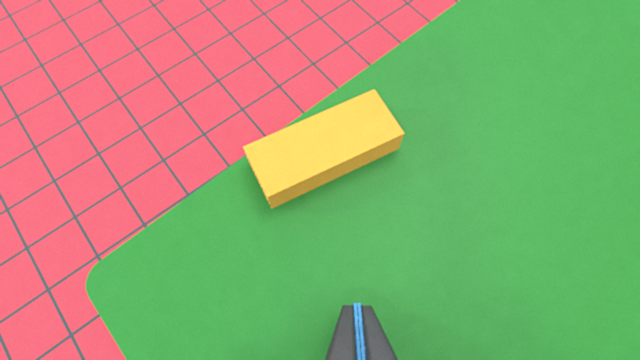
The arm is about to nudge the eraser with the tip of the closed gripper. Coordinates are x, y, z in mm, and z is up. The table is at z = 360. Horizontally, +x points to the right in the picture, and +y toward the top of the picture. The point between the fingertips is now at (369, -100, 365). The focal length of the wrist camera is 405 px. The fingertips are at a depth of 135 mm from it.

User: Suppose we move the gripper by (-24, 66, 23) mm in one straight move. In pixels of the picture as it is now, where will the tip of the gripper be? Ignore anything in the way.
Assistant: (285, 108)

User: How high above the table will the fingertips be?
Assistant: 28 mm

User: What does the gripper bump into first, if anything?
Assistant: Nothing
